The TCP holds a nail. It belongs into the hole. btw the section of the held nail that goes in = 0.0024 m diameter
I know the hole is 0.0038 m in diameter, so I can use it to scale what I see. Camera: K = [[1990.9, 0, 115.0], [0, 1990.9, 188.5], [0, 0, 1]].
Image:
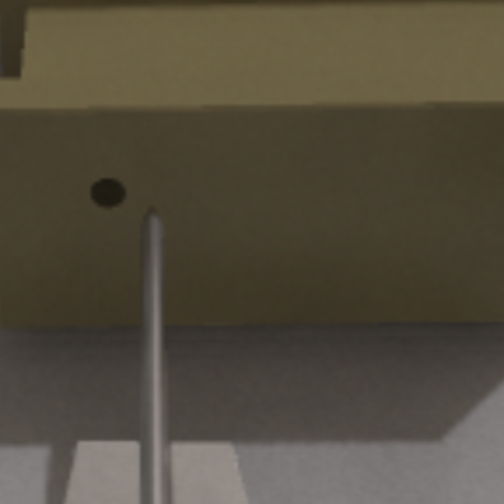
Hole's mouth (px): (107, 193)
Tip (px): (151, 206)
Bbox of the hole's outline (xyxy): [89, 178, 125, 207]
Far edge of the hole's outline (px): (107, 207)
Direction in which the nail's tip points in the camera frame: [0.01, -0.57, 0.82]
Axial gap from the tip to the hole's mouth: 2 mm
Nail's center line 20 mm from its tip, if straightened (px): (152, 326)

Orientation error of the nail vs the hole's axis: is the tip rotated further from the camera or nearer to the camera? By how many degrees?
0°

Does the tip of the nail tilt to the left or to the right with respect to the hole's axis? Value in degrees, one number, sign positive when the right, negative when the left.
0

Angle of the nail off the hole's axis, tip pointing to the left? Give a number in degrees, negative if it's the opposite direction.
0

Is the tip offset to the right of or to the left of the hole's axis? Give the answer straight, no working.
Right

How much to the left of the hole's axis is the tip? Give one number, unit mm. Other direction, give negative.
-5
